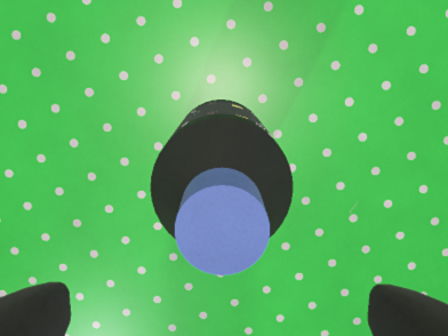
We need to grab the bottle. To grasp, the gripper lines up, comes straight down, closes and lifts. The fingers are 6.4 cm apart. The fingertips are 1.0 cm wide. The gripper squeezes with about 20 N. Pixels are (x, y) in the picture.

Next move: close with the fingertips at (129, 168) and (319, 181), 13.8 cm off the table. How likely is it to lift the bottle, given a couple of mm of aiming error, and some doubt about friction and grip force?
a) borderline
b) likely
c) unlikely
a
